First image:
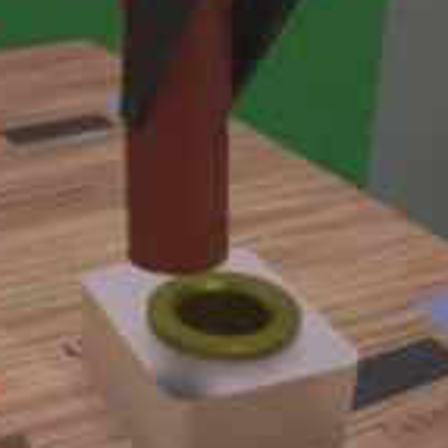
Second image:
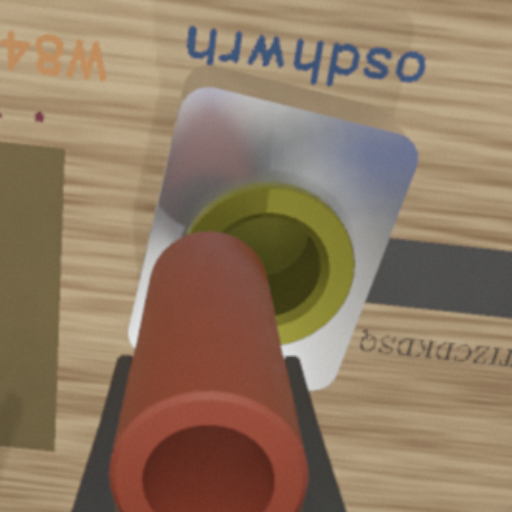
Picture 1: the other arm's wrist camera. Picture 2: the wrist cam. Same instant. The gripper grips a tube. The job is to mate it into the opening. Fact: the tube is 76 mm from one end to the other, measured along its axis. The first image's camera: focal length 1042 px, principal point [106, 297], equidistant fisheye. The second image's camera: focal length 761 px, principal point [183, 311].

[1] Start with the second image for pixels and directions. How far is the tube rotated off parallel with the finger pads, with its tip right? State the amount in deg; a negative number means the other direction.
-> 0
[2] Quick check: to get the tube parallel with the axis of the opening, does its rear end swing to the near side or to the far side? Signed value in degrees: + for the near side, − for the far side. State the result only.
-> -5
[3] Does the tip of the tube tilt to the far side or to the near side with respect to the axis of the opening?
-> far side
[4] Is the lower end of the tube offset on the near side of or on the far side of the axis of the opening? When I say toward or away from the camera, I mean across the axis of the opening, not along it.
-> near side
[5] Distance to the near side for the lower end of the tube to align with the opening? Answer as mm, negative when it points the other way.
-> -6
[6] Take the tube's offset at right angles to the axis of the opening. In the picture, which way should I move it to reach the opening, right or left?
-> right
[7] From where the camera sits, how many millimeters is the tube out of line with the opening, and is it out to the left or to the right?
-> 14 mm, to the left
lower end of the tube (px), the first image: [177, 254]
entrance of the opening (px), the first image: [224, 307]
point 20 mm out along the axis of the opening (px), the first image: [229, 244]
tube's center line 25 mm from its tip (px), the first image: [176, 167]
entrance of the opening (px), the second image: [266, 272]
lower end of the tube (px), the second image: [208, 289]
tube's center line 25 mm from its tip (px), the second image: [208, 333]
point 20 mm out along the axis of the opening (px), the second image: [272, 307]
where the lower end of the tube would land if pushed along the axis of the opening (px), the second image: [208, 256]
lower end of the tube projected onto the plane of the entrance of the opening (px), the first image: [174, 315]
